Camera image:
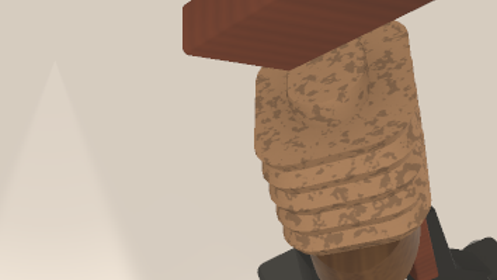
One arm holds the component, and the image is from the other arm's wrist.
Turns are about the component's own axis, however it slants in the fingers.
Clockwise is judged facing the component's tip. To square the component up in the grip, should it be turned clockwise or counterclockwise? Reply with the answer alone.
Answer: counterclockwise

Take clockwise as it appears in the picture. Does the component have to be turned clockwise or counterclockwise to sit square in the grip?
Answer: counterclockwise

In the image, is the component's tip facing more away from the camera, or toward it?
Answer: toward
